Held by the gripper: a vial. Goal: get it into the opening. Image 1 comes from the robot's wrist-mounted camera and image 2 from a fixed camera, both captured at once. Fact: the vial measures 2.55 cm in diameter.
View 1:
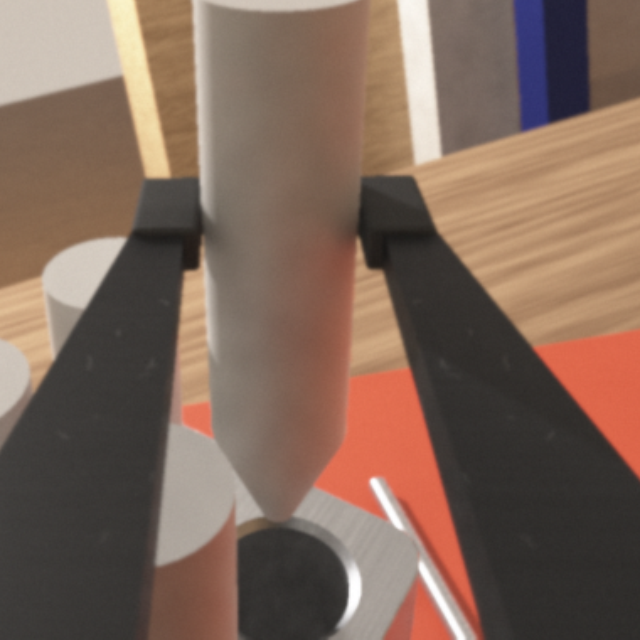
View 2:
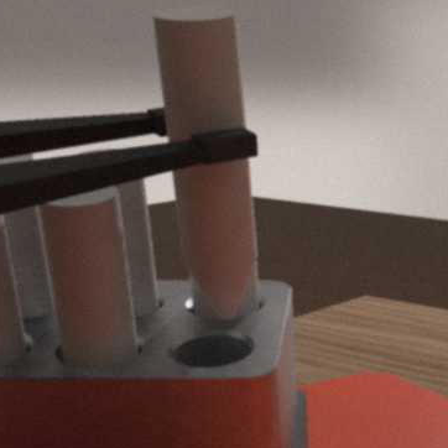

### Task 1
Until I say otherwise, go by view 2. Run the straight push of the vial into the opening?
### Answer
No. Shift the vial 6.1 mm left and 3.2 mm closer to the camera. Then slide it straight in.

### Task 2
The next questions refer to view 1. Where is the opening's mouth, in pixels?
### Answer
(281, 576)

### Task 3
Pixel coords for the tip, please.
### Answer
(277, 509)

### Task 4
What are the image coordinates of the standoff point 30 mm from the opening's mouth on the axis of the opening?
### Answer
(283, 462)

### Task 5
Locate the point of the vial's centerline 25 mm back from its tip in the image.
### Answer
(278, 413)

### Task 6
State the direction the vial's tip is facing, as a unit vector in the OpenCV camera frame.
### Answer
[0.03, 0.89, 0.45]

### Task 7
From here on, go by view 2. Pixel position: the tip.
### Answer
(226, 315)

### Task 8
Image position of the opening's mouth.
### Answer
(211, 347)

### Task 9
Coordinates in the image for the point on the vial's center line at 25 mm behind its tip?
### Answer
(219, 250)

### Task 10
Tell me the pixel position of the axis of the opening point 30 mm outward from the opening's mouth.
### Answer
(204, 270)

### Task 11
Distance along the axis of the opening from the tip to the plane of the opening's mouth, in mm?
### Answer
10.9 mm

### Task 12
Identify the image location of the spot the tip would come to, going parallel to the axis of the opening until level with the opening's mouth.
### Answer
(228, 342)

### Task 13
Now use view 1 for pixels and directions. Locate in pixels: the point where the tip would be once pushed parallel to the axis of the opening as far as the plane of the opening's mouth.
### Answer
(277, 547)

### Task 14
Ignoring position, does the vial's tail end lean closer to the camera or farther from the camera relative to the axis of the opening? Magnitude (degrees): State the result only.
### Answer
1.0 degrees closer

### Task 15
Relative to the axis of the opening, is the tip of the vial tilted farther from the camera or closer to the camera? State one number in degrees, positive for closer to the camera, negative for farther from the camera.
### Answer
-1.0

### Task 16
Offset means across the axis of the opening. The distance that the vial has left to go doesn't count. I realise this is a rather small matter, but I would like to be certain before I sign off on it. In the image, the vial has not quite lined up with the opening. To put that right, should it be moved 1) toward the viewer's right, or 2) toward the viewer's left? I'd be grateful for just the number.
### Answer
1

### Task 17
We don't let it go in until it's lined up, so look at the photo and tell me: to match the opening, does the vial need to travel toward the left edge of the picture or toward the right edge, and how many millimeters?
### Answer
Toward the right edge, 1.0 mm
